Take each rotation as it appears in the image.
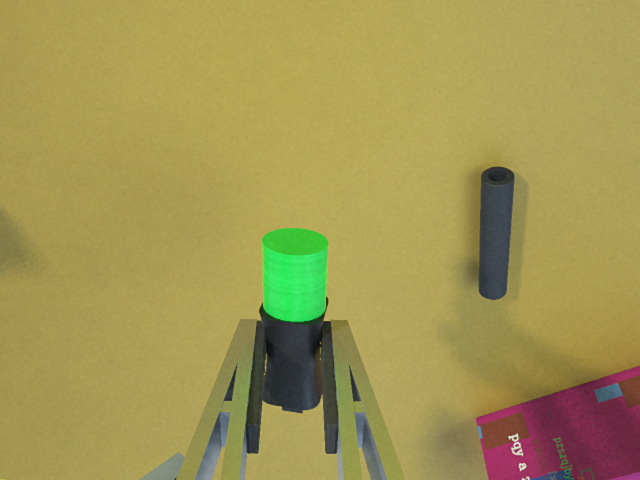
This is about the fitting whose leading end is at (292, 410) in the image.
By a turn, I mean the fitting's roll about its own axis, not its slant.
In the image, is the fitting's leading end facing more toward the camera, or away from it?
away
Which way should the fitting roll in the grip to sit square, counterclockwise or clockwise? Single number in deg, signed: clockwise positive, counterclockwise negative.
-13
